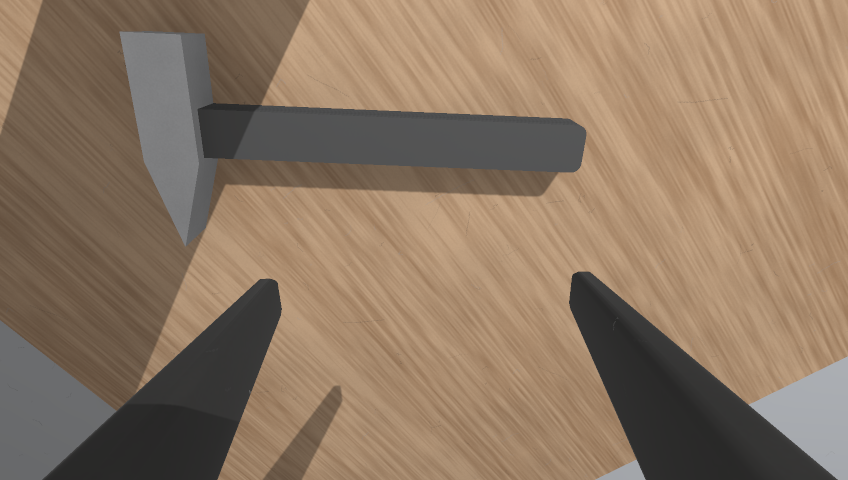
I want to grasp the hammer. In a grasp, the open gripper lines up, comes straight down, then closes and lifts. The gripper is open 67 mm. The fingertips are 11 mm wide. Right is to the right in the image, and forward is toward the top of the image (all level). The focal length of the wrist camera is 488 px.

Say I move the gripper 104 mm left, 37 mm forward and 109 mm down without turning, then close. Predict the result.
It's held firmly, and lifts cleanly.

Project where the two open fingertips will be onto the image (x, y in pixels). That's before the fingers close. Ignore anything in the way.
(79, 80) and (245, 76)

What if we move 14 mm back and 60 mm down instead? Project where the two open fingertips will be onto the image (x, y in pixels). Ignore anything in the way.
(328, 244) and (517, 240)

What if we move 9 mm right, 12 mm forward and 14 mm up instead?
(302, 278) and (645, 270)
